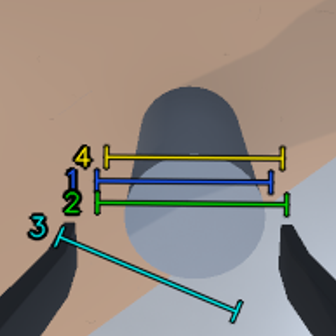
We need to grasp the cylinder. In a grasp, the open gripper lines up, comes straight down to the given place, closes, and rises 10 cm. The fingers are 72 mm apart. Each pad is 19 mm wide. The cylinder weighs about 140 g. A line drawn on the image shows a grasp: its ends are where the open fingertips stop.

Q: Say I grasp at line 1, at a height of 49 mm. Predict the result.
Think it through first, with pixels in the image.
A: Open fingertips: (96, 180) and (270, 182)
Way in: clear.
The fingers overlap it by 25 mm from their tips.
Width at the pads: 50 mm
Once gripped, the pads press on it head-on.
Weight: about 140 g
Center of mass: (191, 169), 1 mm horizontally from the middle of where it's gripped
The pads can hold that.
Answer: It's held firmly, and lifts cleanly.
